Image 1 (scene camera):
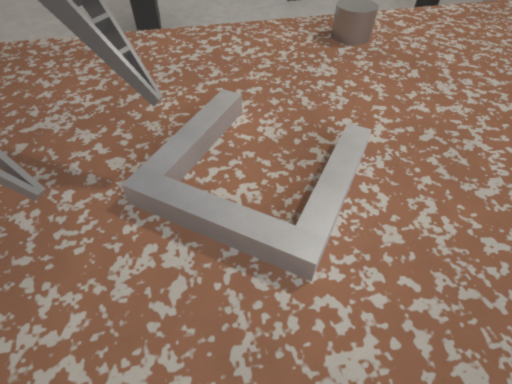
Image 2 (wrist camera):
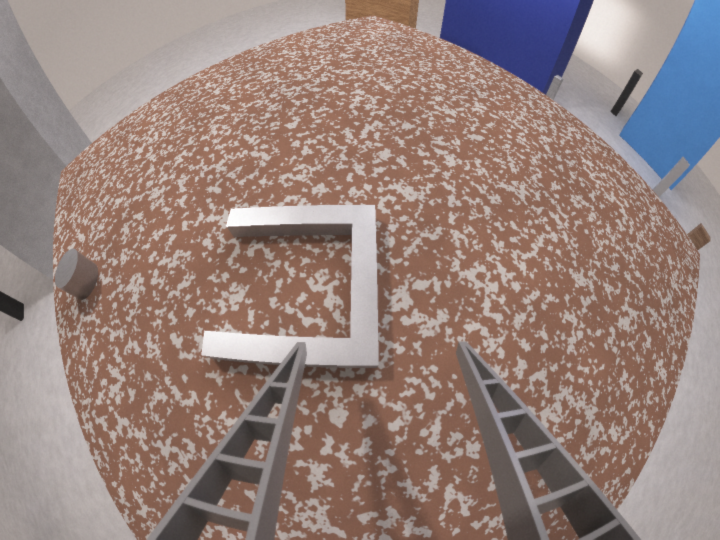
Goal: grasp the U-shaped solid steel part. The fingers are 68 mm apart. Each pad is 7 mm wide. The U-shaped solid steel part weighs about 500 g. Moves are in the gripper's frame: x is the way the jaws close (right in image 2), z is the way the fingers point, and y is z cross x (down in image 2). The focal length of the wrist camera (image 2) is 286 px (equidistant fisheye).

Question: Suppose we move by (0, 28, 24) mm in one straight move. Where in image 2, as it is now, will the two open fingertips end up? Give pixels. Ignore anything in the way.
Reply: (317, 358) and (436, 358)

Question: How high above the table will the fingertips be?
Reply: 8 mm

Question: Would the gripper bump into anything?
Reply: Yes
